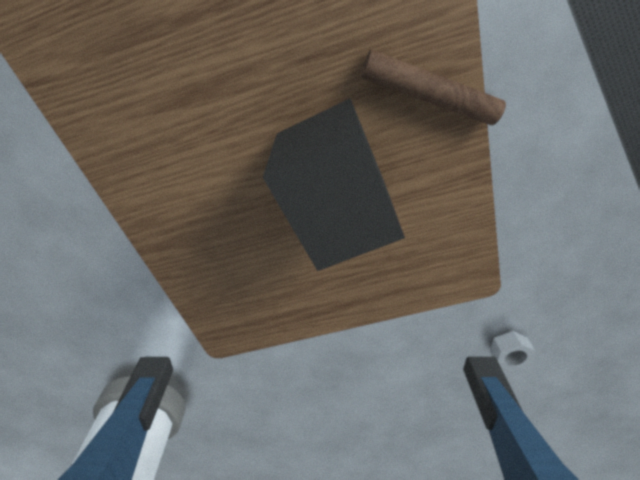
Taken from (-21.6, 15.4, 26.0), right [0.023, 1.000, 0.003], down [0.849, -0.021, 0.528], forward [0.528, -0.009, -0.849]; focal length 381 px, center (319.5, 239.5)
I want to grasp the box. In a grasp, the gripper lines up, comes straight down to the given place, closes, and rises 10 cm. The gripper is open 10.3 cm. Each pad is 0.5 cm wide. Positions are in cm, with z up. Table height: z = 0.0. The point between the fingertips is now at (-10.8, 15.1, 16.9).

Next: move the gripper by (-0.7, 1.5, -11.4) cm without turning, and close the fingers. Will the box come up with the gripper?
Yes

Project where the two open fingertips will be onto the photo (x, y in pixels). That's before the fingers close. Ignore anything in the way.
(257, 201) and (430, 201)

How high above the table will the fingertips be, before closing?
5.5 cm

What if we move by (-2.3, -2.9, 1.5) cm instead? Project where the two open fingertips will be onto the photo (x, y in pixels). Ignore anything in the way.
(39, 352) and (395, 352)

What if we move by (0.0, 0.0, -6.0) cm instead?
(212, 264) and (424, 264)

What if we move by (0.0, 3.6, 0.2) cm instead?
(273, 366) and (569, 365)

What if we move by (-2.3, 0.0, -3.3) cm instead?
(186, 257) and (447, 257)

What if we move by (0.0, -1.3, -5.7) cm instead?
(183, 268) and (397, 268)

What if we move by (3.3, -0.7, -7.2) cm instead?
(216, 300) and (400, 300)

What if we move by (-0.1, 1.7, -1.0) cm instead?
(225, 340) and (501, 340)

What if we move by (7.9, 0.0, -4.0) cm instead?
(228, 403) and (415, 402)
